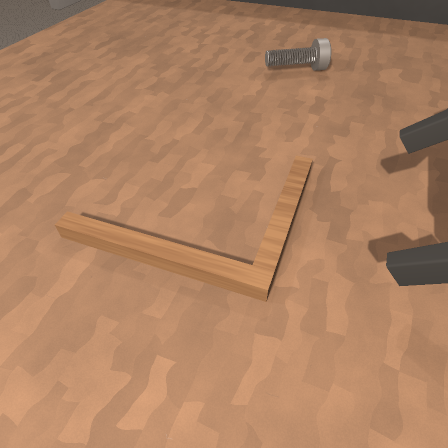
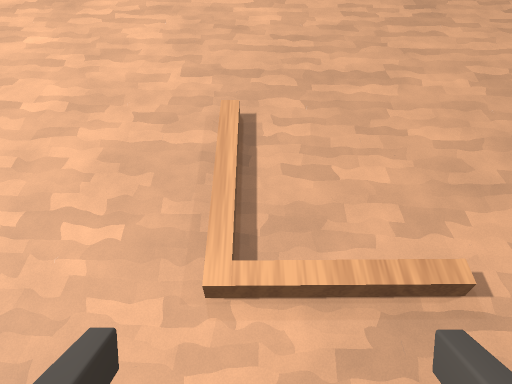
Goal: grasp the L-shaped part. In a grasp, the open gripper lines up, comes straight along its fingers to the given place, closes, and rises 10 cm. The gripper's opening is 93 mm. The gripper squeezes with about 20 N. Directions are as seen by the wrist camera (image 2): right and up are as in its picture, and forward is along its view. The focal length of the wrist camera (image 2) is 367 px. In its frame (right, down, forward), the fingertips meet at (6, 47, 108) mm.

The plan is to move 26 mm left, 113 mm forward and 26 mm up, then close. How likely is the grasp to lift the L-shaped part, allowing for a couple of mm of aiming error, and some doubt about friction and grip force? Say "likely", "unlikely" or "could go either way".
could go either way

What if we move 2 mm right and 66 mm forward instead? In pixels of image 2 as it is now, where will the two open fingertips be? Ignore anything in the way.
(174, 289) and (370, 290)
